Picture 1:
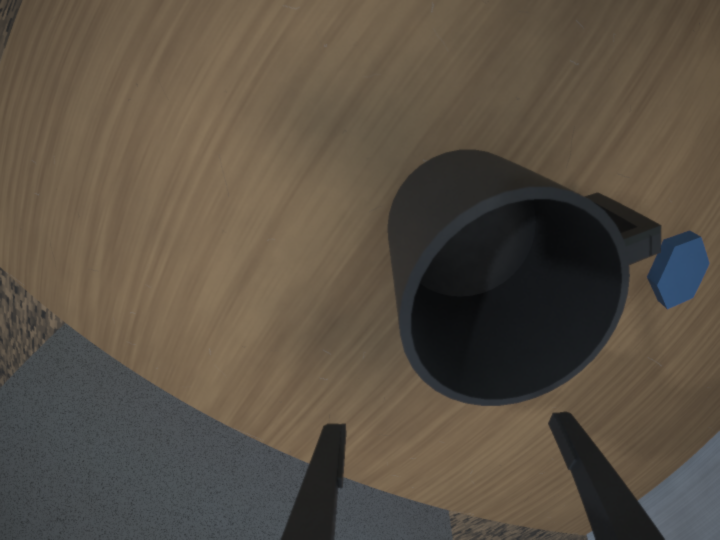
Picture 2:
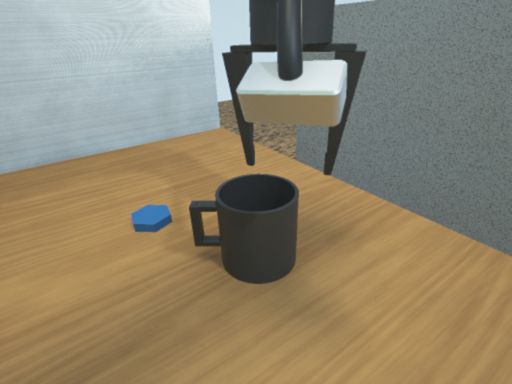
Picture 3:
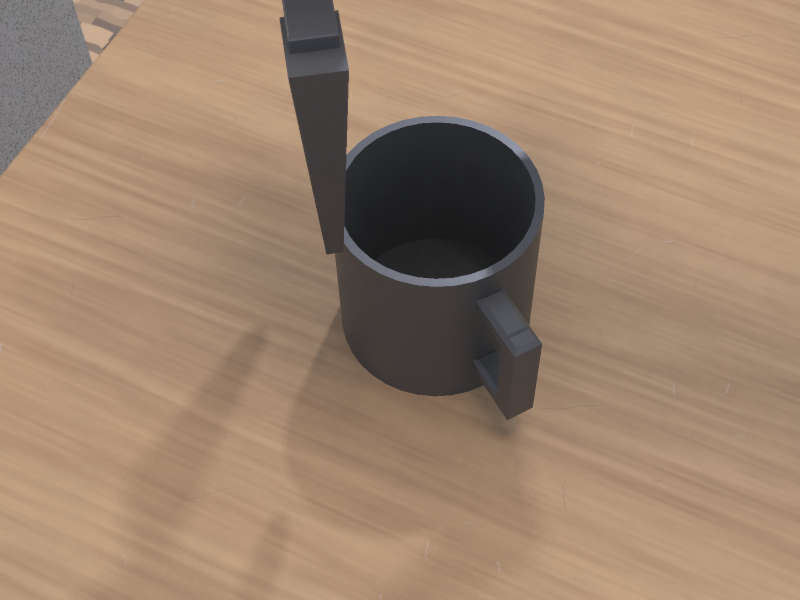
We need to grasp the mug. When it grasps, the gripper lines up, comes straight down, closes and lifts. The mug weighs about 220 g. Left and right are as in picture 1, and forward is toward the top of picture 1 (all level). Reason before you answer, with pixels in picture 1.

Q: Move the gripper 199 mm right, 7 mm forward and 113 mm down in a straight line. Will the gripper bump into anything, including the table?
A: Path of the gripper's tip: [454, 426] to [665, 274]
Height above the table: 92 mm to -21 mm
After 49 mm, a finger hits the mug at [461, 400].
Answer: Yes.
